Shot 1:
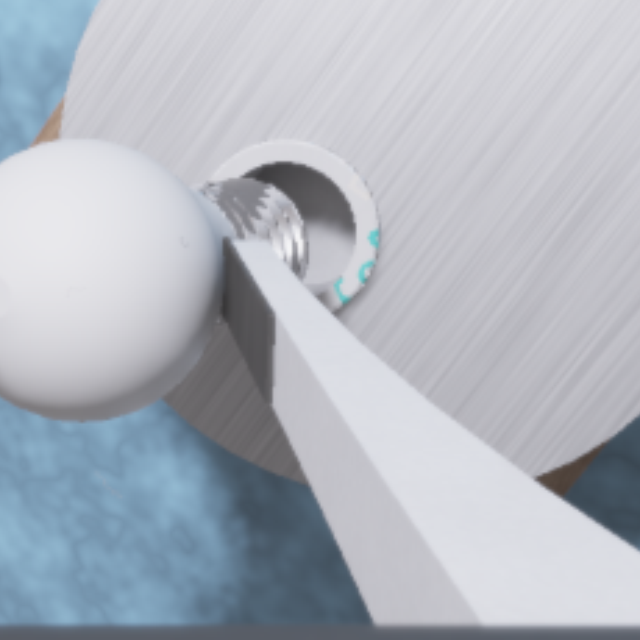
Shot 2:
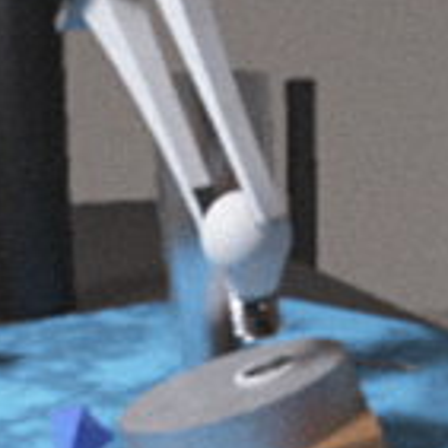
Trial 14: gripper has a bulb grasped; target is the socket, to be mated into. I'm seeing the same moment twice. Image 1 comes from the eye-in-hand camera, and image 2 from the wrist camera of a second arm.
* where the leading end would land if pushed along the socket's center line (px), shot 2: [270, 367]
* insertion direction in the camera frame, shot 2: [0.31, 0.93, 0.19]
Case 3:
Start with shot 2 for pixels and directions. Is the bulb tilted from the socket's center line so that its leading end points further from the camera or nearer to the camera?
further
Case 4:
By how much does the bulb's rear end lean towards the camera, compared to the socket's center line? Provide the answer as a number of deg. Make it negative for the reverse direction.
16
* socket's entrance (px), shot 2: [266, 367]
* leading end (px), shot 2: [258, 331]
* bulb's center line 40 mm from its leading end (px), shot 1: [55, 284]
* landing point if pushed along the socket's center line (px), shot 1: [269, 234]
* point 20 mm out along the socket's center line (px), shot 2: [248, 314]
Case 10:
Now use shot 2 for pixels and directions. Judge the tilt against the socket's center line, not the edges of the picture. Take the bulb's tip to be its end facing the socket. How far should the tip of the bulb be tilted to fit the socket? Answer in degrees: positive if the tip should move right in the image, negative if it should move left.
+10°
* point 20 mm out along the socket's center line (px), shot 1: [255, 249]
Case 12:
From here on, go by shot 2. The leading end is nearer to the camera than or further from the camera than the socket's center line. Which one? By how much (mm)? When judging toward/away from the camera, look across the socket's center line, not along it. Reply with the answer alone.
nearer, 1.4 mm
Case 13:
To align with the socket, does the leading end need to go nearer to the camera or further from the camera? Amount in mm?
further, 1.4 mm
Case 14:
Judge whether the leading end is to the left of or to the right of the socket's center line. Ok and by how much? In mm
right, 1.5 mm
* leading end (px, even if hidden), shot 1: [249, 246]
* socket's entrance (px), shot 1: [284, 231]
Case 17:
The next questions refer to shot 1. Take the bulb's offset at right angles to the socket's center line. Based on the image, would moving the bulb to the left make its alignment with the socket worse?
Yes
